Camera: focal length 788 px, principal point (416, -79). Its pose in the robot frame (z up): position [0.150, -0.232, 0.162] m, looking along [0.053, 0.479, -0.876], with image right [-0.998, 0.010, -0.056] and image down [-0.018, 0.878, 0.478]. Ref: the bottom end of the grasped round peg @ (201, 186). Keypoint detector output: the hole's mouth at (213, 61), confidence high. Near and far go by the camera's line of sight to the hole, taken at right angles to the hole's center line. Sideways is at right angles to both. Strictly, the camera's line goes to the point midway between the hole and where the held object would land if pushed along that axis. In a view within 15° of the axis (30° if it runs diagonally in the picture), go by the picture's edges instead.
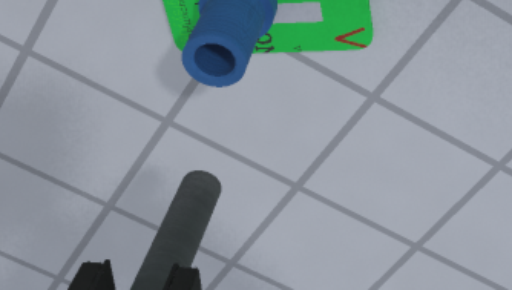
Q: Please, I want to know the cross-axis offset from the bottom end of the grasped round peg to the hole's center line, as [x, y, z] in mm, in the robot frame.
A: [2.3, -13.5, 0.0]
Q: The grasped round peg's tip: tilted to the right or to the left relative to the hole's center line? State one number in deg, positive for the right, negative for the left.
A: 2
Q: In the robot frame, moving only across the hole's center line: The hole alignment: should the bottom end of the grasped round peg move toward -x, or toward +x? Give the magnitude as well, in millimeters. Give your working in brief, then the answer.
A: Move to the right ≈ -7.6 mm, along [-0.91, 0.41, 0.00]
Move away from the viewer ≈ -11.4 mm, along [0.41, 0.91, 0.00]
x: -7.6 × -0.91 + -11.4 × 0.41 = 2.2 mm
Answer: 2.2 mm +x
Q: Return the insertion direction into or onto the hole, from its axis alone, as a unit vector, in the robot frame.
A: [0.00, 0.00, -1.00]
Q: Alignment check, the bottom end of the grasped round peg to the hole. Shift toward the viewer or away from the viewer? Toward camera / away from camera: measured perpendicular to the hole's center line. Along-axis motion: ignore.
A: toward
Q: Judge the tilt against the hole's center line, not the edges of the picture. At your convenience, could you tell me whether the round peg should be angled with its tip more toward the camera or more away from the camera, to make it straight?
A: Toward
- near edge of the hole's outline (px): (219, 46)
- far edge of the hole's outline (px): (208, 76)
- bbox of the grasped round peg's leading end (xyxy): [181, 170, 221, 201]
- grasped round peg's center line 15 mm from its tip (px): (176, 242)
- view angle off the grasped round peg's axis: 45°
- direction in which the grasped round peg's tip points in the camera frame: [0.06, -0.40, 0.92]
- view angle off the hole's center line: 42°
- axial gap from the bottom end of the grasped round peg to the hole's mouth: 23.1 mm
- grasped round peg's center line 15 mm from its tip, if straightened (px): (178, 247)
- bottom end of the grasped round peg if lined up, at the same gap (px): (180, 136)
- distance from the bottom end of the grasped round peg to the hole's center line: 13.7 mm
